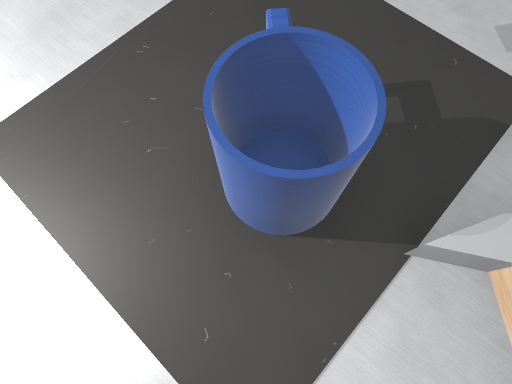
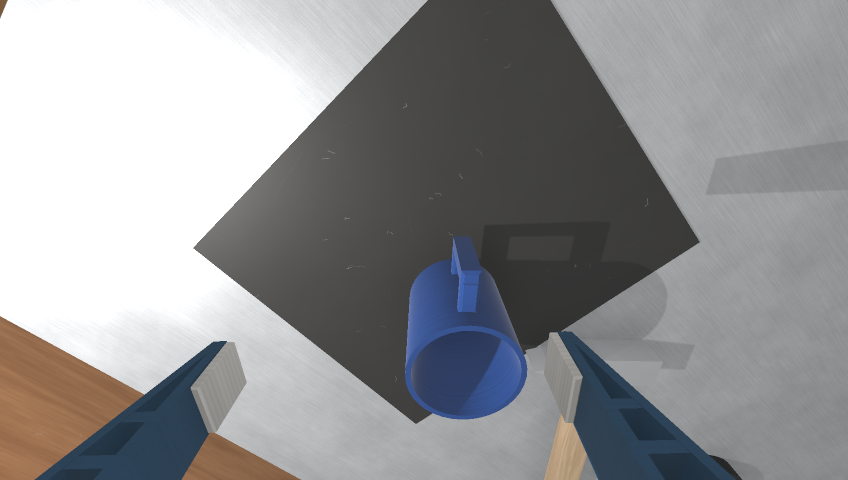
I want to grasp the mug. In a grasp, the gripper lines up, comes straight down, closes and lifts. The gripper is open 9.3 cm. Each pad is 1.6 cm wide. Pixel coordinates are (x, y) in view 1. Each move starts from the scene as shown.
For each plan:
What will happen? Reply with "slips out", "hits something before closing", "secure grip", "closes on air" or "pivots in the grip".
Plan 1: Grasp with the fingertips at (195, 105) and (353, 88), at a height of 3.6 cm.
secure grip
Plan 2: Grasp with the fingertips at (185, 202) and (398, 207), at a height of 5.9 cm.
slips out
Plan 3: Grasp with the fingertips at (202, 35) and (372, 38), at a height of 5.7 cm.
secure grip
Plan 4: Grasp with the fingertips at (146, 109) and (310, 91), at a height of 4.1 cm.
hits something before closing
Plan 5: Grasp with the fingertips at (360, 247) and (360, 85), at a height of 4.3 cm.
slips out
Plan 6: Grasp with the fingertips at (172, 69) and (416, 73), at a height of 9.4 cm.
closes on air
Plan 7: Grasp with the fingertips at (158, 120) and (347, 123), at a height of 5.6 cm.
hits something before closing
